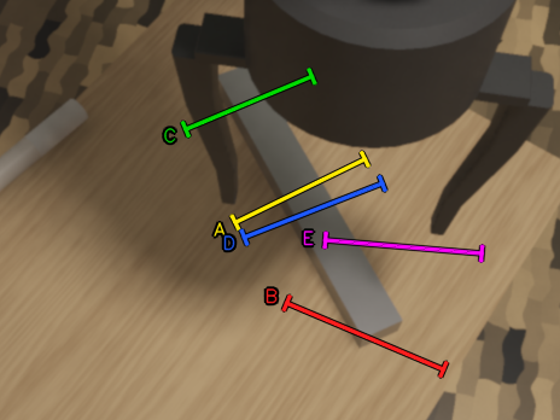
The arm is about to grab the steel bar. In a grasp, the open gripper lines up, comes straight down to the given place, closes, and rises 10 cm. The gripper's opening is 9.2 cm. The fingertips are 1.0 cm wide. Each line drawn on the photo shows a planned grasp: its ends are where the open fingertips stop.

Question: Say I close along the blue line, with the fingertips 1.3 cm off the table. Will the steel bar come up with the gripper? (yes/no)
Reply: yes
